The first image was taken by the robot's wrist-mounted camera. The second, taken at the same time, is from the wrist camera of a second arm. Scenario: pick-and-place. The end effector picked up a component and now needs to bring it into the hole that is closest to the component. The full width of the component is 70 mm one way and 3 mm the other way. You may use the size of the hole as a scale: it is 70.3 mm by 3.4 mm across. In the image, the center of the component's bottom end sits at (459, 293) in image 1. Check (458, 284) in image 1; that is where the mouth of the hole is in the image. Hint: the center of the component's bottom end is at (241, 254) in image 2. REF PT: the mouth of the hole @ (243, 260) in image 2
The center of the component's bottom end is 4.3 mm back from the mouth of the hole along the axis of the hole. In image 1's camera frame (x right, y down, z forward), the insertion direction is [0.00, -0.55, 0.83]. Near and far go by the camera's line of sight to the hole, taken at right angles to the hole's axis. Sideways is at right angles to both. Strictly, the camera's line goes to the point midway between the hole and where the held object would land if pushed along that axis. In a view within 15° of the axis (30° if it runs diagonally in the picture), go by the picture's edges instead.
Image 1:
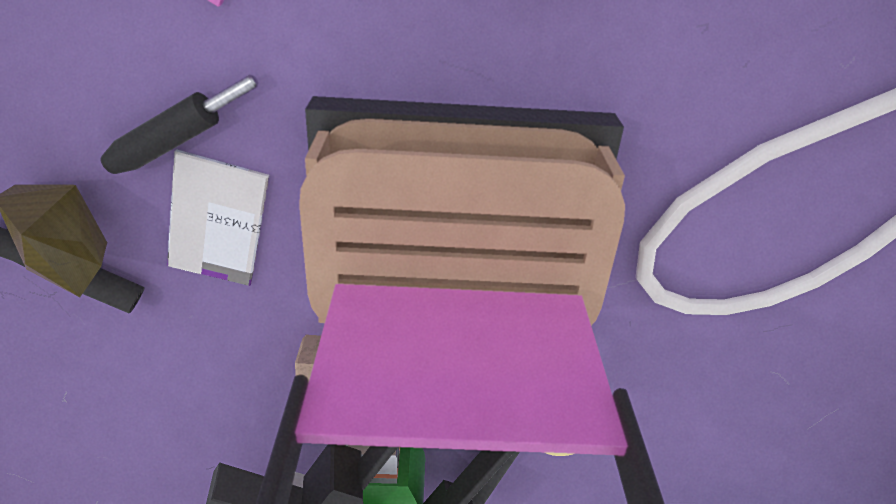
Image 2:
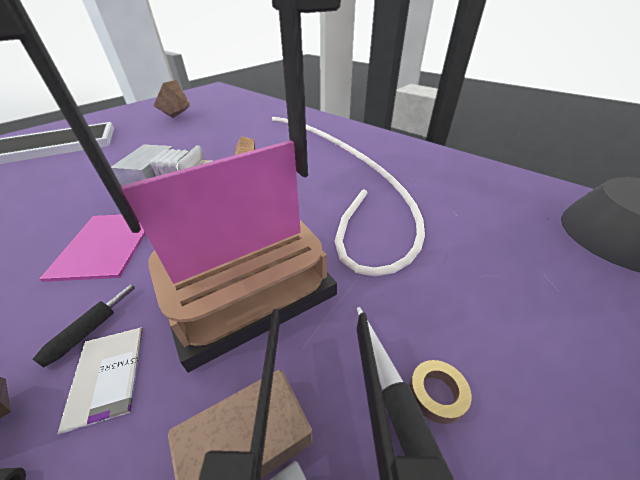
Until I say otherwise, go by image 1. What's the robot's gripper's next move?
It's lined up and straight, so slide it straight in.

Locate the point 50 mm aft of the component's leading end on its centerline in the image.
(462, 436)

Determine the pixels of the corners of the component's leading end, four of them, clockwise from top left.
(335, 283), (581, 294), (579, 303), (336, 291)

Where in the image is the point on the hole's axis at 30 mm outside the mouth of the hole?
(460, 356)

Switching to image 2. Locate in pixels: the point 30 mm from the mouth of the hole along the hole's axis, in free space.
(230, 215)

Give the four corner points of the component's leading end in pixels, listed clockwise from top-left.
(172, 280), (298, 230), (300, 232), (173, 284)

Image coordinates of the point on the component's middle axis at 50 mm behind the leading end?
(217, 167)

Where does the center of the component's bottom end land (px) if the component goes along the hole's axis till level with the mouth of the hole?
(243, 260)

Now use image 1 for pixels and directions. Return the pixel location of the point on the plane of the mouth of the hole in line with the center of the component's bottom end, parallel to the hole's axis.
(458, 284)
